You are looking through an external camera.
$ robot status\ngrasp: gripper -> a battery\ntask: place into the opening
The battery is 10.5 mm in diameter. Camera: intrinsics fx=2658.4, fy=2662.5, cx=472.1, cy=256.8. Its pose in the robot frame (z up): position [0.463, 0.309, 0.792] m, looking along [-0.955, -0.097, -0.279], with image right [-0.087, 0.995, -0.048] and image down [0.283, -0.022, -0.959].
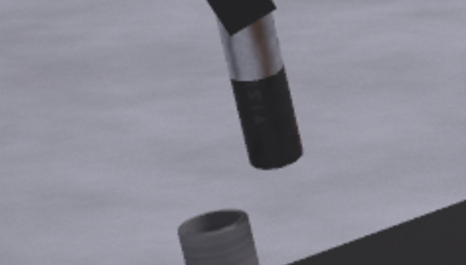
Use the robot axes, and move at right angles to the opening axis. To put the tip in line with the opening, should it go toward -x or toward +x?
+x
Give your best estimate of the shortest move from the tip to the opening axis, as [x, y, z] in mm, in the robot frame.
[2.4, -14.5, -2.1]
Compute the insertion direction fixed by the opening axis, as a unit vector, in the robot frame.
[-0.09, 0.13, -0.99]
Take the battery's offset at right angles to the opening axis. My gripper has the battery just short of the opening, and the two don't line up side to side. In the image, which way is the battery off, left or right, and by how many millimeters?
Right, 14.8 mm
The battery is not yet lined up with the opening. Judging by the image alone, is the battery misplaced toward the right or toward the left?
Toward the right
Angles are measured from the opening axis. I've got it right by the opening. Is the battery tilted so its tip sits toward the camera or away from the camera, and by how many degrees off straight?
Tip away from the camera, 6.0°
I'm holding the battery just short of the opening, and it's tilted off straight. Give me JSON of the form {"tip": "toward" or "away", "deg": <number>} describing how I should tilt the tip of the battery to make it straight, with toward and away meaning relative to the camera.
{"tip": "toward", "deg": 6.0}
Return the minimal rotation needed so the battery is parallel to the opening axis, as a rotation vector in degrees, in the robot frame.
[1, -6, -1]
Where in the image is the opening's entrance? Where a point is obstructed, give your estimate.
(212, 221)
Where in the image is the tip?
(276, 158)
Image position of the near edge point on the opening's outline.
(213, 230)
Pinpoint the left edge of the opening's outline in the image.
(184, 227)
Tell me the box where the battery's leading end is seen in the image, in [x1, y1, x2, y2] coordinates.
[251, 147, 302, 170]
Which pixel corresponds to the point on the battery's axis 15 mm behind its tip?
(260, 87)
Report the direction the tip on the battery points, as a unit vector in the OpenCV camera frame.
[0.17, 0.88, 0.44]
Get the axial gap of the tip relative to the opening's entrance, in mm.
9.7
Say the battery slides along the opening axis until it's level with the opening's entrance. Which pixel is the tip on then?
(287, 205)
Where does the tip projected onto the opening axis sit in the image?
(201, 174)
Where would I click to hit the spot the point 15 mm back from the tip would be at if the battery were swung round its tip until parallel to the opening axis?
(260, 84)
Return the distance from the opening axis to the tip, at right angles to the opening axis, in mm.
14.8
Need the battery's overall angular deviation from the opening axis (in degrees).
6.0
